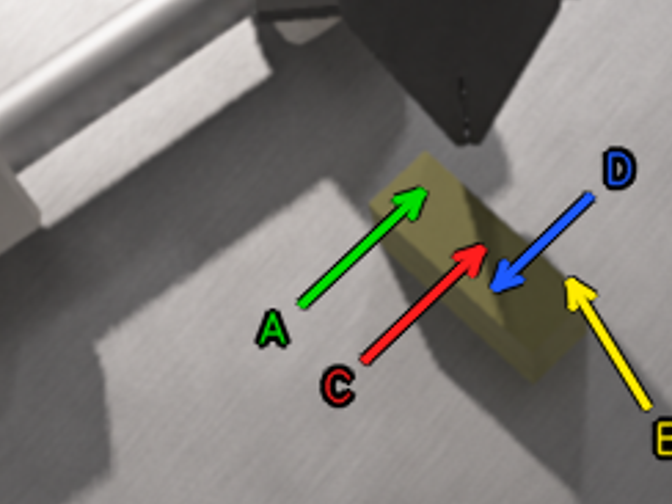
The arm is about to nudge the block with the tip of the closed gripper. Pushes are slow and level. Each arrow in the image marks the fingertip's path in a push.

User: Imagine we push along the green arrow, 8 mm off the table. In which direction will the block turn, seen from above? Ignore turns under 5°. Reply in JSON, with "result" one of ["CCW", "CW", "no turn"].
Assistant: {"result": "CW"}
